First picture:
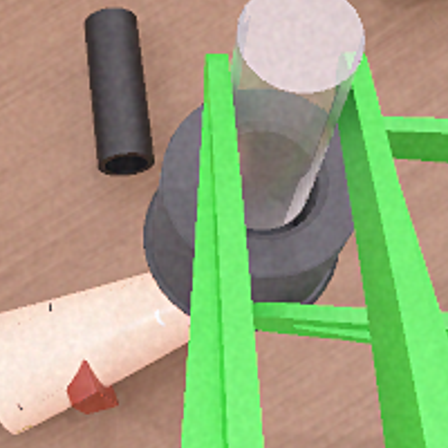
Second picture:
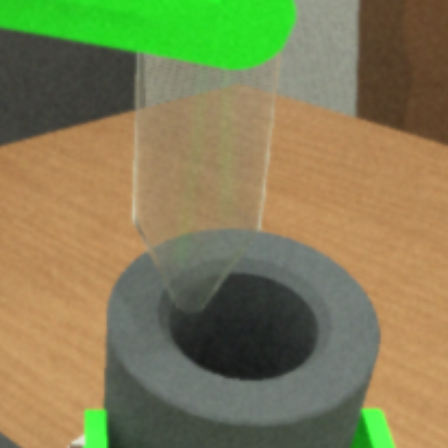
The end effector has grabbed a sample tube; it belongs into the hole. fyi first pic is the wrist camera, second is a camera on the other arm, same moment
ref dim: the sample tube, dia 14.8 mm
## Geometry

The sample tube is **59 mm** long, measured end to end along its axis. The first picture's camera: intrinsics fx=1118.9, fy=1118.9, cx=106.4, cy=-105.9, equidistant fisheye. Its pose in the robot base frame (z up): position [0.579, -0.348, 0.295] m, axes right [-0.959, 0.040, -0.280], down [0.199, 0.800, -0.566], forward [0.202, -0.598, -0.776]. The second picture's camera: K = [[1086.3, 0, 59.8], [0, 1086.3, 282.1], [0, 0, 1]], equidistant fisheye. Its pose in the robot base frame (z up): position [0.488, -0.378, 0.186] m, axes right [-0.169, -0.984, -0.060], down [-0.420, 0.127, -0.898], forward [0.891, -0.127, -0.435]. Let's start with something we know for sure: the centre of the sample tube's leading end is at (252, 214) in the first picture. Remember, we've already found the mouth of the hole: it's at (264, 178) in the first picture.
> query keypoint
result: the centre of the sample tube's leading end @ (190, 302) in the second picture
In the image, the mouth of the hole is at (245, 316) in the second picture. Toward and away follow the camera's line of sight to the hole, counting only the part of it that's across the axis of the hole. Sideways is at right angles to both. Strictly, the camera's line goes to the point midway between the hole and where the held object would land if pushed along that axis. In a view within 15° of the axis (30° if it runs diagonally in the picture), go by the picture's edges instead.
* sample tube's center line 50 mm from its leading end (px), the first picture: (291, 71)
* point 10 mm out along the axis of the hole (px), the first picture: (274, 154)
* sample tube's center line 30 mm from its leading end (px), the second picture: (206, 90)
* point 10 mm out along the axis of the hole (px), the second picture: (254, 254)
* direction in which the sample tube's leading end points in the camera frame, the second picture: [0.02, 0.76, 0.65]
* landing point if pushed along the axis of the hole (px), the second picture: (189, 307)
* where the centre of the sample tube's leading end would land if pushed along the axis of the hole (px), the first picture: (251, 215)
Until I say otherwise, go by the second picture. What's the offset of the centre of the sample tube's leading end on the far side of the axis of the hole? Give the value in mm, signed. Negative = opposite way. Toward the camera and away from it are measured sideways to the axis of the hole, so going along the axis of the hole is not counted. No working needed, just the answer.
+0.3
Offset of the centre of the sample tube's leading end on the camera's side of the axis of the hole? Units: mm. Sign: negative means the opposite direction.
-0.3
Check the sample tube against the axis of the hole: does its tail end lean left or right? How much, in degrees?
left, 1.1°
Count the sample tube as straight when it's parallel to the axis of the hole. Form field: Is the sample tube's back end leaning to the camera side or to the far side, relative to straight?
The back end leans 2.0° to the far side.
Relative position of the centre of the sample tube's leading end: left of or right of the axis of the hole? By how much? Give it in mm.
left, 6.9 mm
